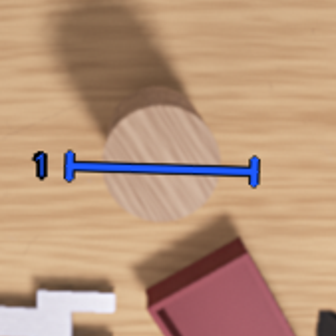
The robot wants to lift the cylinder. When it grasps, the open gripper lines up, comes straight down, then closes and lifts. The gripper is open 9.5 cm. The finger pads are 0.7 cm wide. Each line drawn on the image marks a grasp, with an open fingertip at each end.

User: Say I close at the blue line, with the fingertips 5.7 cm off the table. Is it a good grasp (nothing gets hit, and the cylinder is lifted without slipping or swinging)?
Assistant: Yes.
